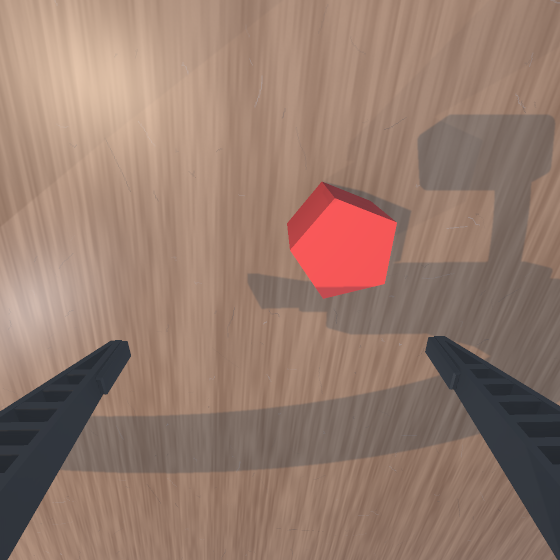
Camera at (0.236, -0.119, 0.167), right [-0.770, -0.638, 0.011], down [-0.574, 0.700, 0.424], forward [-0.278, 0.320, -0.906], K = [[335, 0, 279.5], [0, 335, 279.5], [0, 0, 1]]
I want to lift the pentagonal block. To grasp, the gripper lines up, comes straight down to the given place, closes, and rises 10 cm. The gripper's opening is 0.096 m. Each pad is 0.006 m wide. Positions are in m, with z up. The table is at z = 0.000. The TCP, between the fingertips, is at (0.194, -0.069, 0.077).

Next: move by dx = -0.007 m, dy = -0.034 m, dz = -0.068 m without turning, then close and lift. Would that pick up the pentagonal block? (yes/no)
yes
